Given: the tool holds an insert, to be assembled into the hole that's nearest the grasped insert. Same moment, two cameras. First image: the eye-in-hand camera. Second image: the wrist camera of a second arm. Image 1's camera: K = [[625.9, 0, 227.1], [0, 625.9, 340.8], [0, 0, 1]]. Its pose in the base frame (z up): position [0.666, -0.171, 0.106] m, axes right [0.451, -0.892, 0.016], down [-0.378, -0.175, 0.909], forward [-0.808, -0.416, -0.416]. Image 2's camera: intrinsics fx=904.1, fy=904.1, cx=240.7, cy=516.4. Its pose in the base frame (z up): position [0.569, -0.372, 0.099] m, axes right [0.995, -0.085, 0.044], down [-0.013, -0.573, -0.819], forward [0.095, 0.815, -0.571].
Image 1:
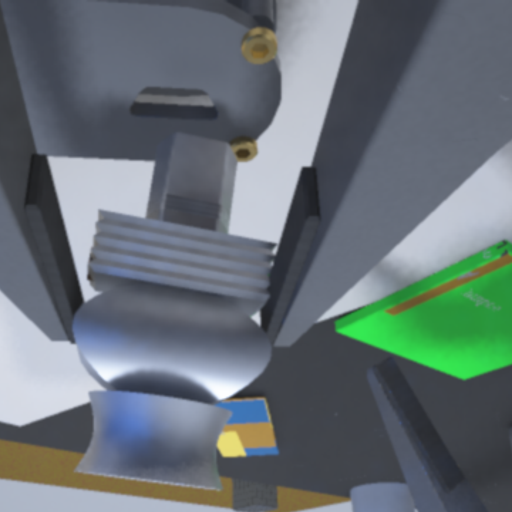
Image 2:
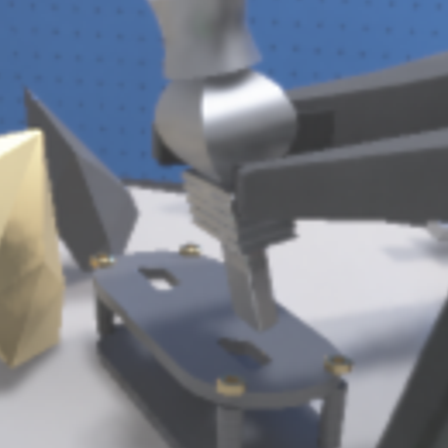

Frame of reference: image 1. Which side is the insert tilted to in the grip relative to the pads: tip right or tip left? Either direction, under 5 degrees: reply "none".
right
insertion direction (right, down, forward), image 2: [-0.04, 0.82, 0.57]
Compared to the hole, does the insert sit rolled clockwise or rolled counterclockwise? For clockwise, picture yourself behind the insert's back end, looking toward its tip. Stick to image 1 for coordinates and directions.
clockwise
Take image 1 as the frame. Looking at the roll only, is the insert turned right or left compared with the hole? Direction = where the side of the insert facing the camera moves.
right
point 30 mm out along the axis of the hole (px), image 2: x=254, y=202
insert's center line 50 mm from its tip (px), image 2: x=205, y=35
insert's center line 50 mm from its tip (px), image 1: x=156, y=433
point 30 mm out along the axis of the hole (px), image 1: x=170, y=246
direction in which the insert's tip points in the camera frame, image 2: [0.18, 0.82, 0.54]
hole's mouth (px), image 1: x=174, y=103
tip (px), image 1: x=200, y=144
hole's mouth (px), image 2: x=246, y=352
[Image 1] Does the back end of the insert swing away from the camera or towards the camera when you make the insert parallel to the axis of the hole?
towards
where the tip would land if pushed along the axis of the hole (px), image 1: x=200, y=106
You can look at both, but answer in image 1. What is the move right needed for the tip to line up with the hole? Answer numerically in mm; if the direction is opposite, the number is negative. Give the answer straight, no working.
-4.6
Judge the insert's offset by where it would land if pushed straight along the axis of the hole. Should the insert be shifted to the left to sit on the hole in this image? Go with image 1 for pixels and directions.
Yes
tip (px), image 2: x=258, y=319
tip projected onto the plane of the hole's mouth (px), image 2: x=255, y=361
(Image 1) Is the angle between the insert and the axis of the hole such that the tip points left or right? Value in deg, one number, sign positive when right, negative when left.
+7
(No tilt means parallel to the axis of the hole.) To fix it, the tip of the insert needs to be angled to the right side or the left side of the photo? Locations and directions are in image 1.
It needs to be angled to the left side.
